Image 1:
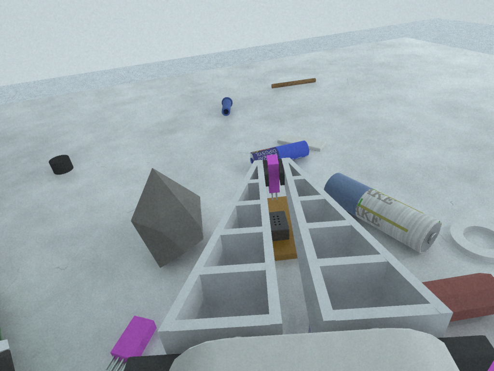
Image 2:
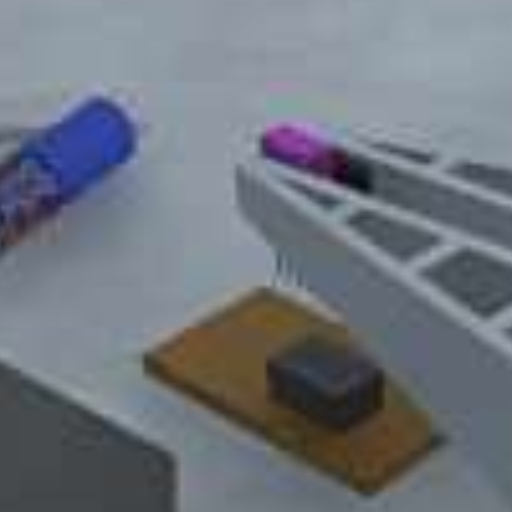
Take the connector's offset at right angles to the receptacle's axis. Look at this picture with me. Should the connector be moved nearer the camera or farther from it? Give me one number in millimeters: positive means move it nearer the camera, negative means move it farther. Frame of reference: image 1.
+5 mm

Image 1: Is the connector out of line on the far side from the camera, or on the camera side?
On the far side from the camera, 5 mm.

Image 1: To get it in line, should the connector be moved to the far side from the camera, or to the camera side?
To the camera side, 5 mm.
